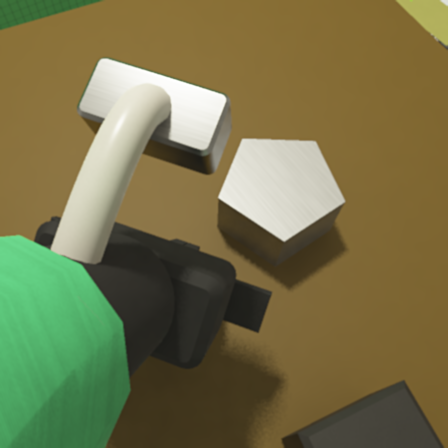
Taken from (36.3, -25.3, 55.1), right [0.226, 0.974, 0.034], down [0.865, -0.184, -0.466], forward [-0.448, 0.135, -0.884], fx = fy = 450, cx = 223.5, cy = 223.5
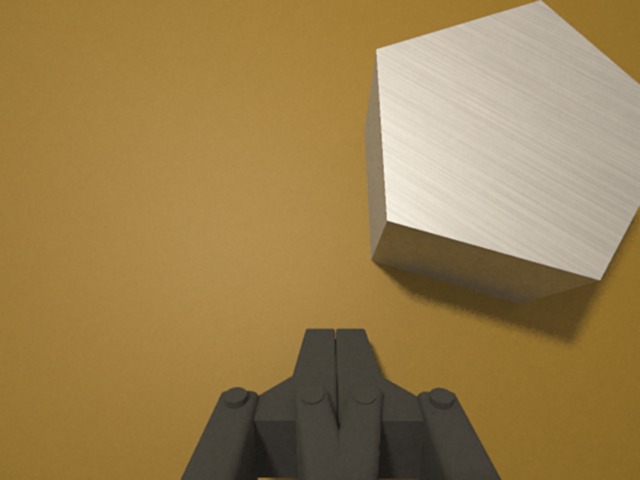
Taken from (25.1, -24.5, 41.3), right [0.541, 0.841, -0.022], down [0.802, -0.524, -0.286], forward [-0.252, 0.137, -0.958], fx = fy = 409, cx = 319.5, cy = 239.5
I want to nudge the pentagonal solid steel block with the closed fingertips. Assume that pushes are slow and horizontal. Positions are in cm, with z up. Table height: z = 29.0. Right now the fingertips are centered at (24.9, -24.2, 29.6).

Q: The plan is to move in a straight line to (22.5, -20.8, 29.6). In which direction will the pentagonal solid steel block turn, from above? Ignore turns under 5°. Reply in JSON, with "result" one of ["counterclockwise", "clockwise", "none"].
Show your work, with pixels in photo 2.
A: The push goes from (335, 351) to (387, 217).
In photo 2, it goes mostly up.
The center of mass is at (486, 162). Projected to the push's height, it's at (471, 181).
The push's line passes left of the center of mass.
Pushing up, left of the center of mass, turns it clockwise.
Answer: {"result": "clockwise"}

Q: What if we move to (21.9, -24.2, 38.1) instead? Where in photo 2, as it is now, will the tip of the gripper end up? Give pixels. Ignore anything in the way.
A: (173, 55)

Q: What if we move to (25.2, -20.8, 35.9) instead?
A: (558, 220)
